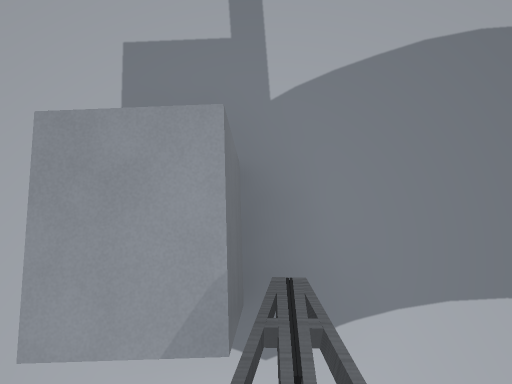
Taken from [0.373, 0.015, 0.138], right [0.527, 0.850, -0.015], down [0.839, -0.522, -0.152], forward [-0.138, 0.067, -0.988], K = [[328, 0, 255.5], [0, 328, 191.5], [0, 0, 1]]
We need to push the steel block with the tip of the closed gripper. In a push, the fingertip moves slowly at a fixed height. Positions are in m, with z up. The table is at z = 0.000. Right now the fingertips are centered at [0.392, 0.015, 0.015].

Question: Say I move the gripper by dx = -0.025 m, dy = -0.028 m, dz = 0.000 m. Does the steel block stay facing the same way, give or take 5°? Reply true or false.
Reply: false

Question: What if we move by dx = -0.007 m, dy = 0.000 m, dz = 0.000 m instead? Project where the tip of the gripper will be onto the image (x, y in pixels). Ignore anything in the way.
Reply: [278, 270]

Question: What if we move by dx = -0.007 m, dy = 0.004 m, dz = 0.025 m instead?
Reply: [293, 268]
